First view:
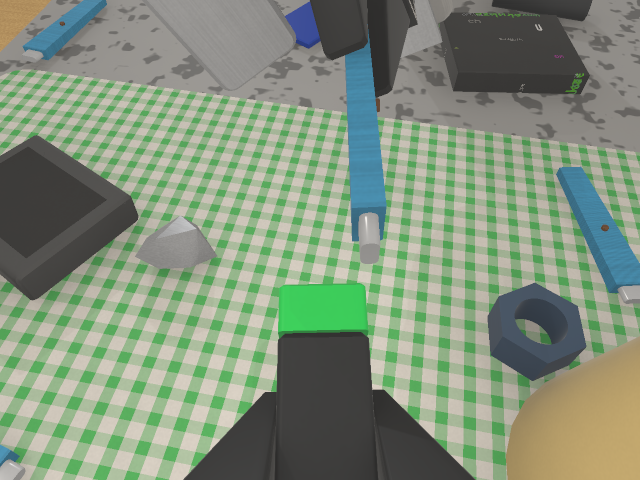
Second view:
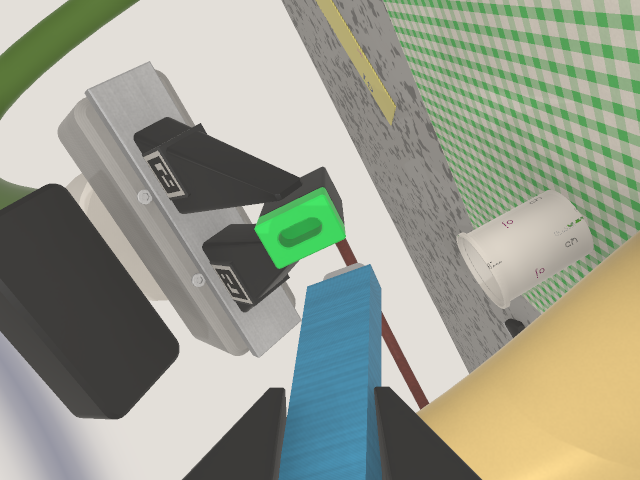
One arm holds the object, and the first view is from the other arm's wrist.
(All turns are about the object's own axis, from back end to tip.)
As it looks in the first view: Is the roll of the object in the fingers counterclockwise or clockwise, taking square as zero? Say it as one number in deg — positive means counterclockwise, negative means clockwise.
-22.9
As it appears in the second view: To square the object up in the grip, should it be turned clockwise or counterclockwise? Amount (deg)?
Clockwise, 22.9 deg
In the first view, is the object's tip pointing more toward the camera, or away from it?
Toward
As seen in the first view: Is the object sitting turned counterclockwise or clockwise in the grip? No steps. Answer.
Clockwise
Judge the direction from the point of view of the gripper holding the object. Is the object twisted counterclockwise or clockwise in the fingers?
Counterclockwise
